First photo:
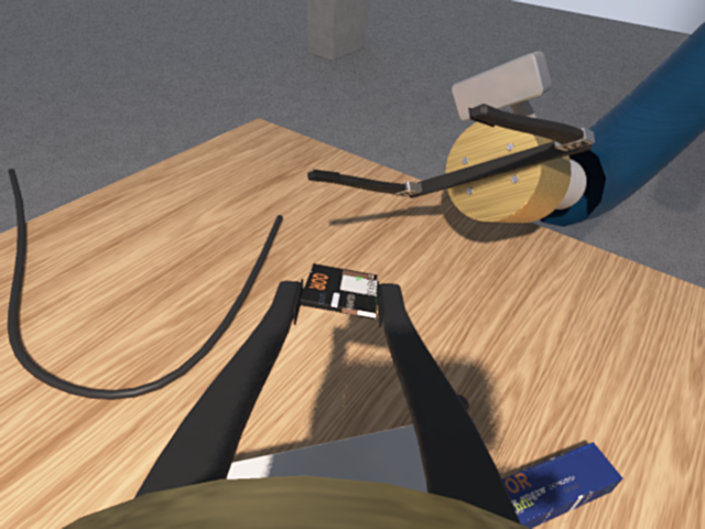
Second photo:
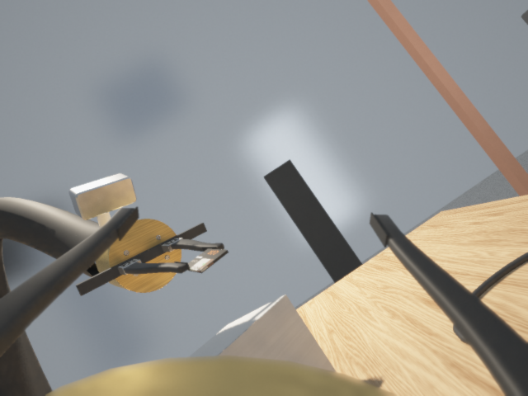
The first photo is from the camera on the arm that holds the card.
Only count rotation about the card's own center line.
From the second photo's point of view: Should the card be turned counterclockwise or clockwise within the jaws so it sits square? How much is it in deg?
8° clockwise
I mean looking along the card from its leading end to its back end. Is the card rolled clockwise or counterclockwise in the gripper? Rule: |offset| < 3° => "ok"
counterclockwise
